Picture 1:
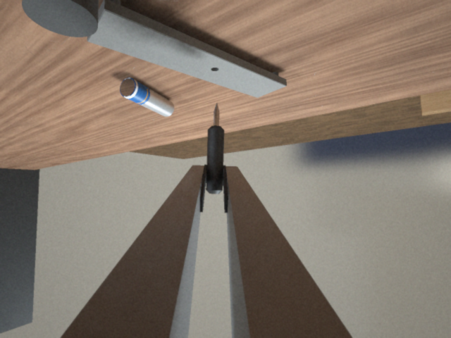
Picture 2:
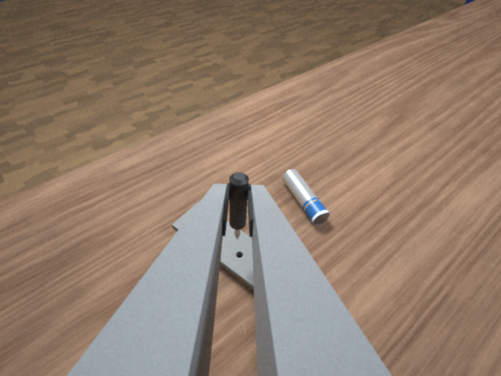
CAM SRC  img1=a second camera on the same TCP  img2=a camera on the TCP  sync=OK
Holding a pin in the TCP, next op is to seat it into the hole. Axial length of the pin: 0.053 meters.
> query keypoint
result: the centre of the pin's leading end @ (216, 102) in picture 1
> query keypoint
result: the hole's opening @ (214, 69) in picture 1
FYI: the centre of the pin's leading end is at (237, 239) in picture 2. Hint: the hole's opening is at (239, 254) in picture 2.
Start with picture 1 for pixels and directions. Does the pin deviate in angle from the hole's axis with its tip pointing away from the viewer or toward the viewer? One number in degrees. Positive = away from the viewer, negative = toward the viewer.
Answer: -4
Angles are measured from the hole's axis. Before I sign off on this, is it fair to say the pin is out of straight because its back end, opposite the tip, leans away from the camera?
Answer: Yes
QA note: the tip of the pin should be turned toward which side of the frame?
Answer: Left
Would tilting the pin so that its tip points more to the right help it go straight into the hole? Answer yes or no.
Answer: no
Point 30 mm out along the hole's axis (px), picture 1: (215, 118)
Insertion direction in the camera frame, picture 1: [-0.02, -0.99, 0.10]
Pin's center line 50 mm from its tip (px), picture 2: (239, 179)
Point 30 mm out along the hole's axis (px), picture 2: (238, 229)
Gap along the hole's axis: 21 mm
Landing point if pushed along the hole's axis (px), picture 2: (238, 255)
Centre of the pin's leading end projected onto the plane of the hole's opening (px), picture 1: (216, 68)
